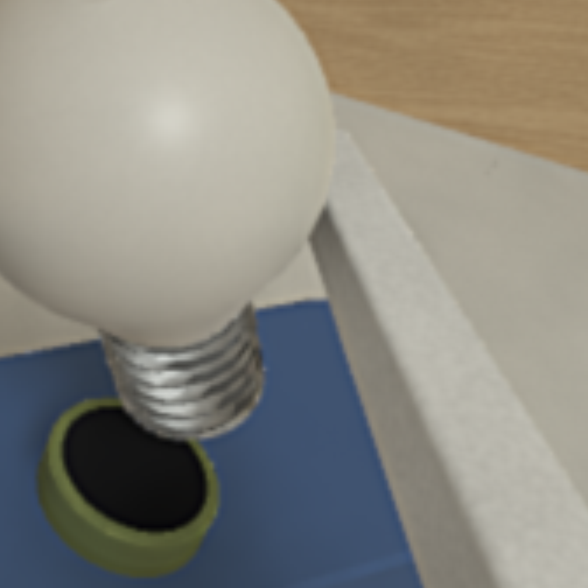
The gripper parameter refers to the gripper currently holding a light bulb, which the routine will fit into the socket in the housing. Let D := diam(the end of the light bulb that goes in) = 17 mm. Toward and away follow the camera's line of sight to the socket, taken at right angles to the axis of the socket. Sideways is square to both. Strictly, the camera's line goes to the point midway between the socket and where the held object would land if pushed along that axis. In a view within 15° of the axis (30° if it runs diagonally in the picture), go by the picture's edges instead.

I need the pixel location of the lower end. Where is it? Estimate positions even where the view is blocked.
(190, 379)

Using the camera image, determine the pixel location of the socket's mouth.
(134, 466)

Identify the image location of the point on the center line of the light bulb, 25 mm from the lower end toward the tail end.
(154, 230)

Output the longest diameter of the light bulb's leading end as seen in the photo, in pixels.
138

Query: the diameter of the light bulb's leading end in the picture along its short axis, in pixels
113

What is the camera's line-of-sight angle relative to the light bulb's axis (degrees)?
37

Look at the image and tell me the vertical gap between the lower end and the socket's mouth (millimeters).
15.0

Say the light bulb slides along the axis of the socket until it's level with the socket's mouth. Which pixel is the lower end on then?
(151, 463)

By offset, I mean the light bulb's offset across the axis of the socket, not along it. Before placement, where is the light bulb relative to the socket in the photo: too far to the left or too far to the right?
It's too far to the right.

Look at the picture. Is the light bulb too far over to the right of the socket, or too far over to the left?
right

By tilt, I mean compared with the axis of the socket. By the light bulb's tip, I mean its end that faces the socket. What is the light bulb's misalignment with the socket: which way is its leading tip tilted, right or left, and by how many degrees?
Right, 22 degrees

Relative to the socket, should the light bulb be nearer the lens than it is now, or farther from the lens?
Nearer

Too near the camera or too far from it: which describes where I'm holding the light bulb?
Too far from it.

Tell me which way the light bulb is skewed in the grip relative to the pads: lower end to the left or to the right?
Right

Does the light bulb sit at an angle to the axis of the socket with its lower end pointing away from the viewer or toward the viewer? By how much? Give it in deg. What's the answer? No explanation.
16 degrees away
